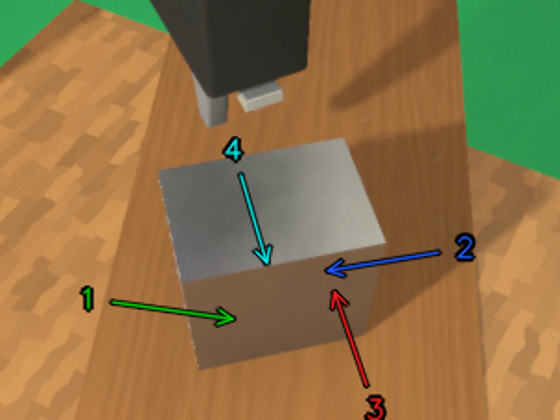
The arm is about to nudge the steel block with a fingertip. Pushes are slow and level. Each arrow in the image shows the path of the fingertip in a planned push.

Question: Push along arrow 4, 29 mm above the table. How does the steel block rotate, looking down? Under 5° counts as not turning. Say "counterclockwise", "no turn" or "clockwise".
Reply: no turn
